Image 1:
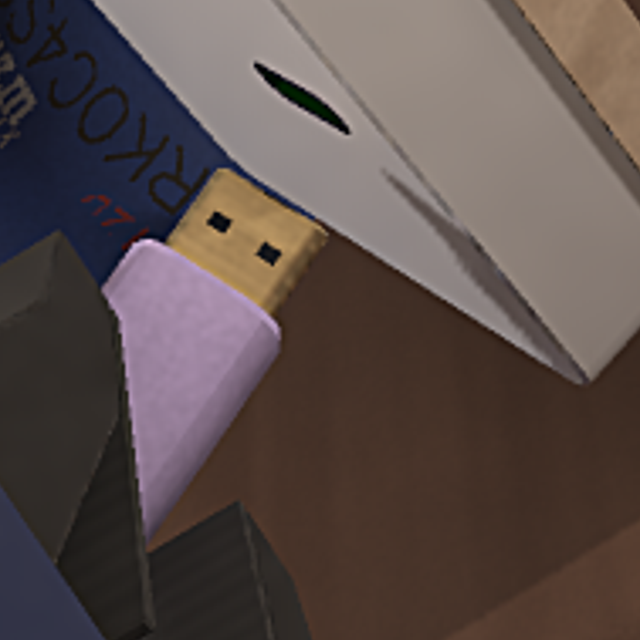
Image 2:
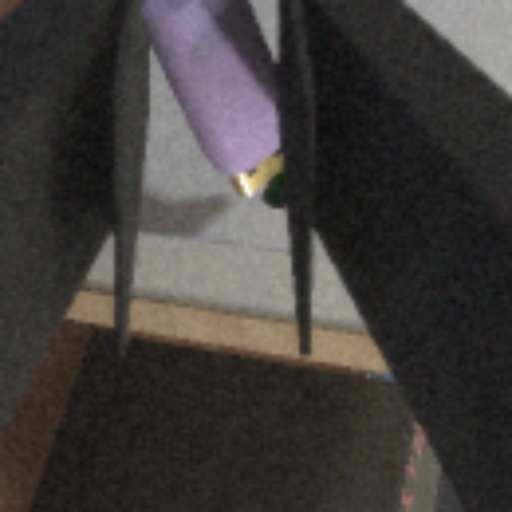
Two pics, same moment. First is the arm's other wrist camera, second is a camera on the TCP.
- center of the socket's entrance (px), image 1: [301, 97]
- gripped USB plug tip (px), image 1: [273, 202]
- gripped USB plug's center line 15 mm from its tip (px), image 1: [138, 395]
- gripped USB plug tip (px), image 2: [266, 172]
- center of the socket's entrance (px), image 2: [286, 176]
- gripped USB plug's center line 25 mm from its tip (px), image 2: [203, 31]
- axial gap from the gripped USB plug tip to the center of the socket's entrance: 7 mm
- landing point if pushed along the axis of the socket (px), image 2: [277, 217]
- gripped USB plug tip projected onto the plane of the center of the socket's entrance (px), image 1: [349, 120]

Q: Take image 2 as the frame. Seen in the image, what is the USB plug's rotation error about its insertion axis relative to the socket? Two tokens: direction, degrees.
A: clockwise 39

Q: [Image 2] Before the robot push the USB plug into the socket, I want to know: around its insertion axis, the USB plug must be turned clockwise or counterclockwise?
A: Counterclockwise

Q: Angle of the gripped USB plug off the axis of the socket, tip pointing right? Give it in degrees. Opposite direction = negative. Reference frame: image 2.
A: 6

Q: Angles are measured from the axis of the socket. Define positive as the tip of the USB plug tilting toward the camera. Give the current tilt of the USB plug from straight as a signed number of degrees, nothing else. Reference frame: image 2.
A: -8

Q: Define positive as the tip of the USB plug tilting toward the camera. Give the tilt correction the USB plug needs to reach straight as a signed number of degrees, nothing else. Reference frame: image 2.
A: 8

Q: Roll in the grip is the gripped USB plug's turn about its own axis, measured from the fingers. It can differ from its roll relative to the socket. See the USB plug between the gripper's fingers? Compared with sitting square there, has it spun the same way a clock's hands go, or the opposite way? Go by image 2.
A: It has spun the opposite way to a clock's hands, by 33°.

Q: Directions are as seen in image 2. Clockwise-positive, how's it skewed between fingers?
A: -33°

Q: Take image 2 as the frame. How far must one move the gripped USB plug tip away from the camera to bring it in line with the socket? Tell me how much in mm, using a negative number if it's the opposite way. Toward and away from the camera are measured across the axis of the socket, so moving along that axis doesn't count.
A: 6

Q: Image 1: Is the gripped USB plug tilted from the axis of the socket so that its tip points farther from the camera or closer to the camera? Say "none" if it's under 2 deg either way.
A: farther

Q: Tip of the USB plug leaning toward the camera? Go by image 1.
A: No

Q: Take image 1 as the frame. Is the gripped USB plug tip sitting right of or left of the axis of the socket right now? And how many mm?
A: right, 3 mm
